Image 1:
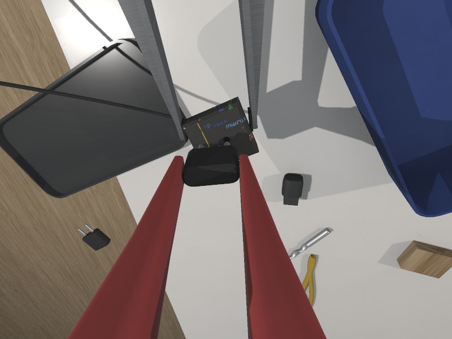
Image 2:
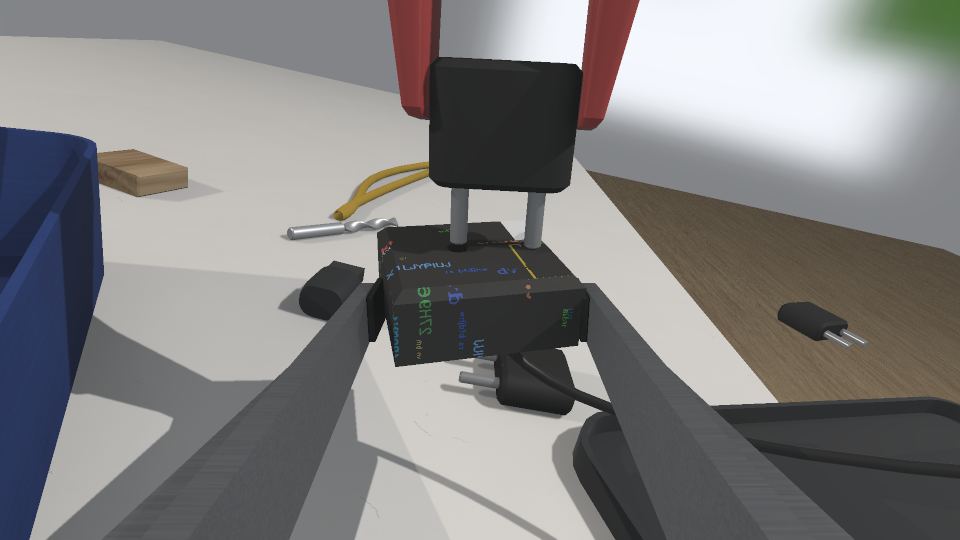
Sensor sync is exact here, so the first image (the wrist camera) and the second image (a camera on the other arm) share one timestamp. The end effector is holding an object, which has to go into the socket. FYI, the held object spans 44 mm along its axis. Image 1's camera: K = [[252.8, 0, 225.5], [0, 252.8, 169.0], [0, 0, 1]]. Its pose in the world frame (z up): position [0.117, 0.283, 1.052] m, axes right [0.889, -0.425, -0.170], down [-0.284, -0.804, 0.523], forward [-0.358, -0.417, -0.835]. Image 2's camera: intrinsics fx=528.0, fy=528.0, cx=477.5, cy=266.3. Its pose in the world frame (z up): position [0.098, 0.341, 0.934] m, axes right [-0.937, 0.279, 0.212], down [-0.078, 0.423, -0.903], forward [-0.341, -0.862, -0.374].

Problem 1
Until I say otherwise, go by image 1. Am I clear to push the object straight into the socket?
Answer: No. Tilt the object's tail end 2.4° toward the camera, pivoting on its tip. Turn it 16.7° counterclockwise, as seen from its tail end. Then guide it straight in.
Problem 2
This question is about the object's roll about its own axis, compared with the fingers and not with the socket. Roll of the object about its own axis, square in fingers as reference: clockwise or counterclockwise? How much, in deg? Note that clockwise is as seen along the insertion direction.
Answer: Counterclockwise, 5.0°
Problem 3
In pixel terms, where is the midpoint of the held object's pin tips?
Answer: (214, 145)
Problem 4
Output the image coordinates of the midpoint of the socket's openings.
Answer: (214, 145)
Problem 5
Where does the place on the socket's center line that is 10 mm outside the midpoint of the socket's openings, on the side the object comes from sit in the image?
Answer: (213, 150)
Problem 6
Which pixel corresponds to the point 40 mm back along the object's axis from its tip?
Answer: (210, 173)
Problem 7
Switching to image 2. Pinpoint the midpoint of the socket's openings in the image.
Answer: (494, 245)
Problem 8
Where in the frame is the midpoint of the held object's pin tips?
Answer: (495, 244)
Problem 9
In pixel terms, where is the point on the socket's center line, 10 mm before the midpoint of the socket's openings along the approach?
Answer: (496, 208)
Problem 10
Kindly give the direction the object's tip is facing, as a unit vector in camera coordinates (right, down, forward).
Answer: [-0.05, 0.92, 0.39]
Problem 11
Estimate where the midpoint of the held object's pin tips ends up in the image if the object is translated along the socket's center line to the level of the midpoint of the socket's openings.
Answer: (495, 245)
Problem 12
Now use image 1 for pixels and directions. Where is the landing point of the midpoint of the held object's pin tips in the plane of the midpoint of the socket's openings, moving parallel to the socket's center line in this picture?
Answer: (214, 145)
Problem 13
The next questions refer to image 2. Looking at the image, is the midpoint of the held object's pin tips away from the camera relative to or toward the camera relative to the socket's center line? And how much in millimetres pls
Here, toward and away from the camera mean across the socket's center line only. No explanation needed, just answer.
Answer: Away, 0.1 mm
